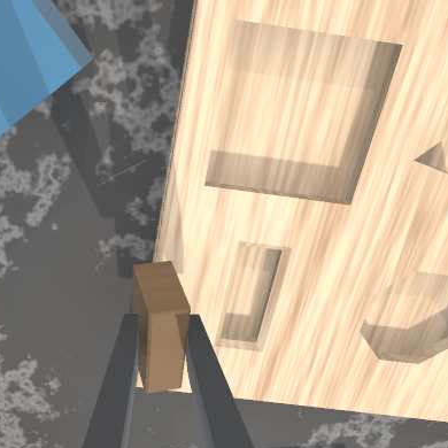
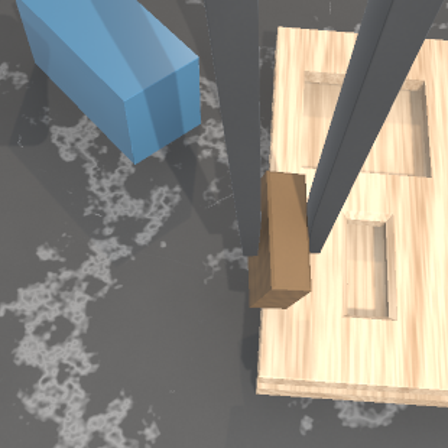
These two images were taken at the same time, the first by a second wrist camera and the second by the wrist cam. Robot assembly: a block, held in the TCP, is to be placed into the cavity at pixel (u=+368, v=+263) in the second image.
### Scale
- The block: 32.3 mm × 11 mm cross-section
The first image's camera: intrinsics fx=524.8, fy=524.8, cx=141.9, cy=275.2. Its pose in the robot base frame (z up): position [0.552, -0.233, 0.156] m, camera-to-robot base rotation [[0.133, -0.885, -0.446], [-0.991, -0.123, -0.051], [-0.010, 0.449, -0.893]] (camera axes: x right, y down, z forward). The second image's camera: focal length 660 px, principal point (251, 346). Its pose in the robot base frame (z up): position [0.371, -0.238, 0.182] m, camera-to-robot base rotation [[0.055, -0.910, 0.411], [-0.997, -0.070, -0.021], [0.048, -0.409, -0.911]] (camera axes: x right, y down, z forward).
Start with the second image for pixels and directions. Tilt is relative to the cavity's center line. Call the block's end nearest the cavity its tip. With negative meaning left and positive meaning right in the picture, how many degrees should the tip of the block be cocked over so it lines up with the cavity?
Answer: 17°

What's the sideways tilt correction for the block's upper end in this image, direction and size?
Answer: Left, 17°

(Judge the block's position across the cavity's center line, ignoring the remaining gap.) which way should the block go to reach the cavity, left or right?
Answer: right

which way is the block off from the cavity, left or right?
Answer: left

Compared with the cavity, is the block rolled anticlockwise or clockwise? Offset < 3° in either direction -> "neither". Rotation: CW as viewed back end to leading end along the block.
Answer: Anticlockwise

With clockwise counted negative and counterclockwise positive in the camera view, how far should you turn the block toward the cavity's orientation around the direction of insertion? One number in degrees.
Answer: -8°

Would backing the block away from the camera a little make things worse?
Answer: No

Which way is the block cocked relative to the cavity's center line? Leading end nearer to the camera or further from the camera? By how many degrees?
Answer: 9° further

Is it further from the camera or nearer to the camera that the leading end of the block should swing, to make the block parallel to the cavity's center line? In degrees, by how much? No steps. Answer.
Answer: 9° nearer
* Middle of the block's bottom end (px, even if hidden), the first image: (149, 302)
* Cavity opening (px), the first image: (250, 299)
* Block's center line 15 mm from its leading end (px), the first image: (161, 339)
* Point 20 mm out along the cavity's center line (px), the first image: (263, 334)
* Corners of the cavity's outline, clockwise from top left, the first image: (243, 247), (283, 252), (257, 346), (220, 341)
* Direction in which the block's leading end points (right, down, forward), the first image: [-0.21, -0.64, 0.74]
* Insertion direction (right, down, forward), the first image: [0.01, -0.45, 0.89]
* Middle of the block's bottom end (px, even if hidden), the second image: (265, 254)
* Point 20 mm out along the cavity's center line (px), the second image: (383, 224)
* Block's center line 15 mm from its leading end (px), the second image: (282, 237)
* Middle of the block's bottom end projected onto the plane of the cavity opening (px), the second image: (263, 263)
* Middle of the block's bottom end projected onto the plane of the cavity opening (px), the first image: (149, 295)

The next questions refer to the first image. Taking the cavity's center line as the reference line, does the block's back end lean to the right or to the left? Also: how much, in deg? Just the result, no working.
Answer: 10° right

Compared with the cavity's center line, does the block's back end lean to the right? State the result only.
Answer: Yes
